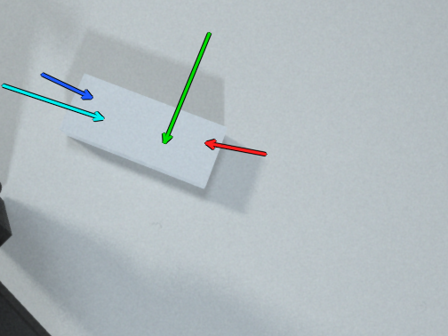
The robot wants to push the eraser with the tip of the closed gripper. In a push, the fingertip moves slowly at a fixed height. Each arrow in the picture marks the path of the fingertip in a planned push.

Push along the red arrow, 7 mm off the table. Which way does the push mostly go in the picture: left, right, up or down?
left

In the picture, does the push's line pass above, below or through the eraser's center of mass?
Through it

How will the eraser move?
It slides along with almost no turn.
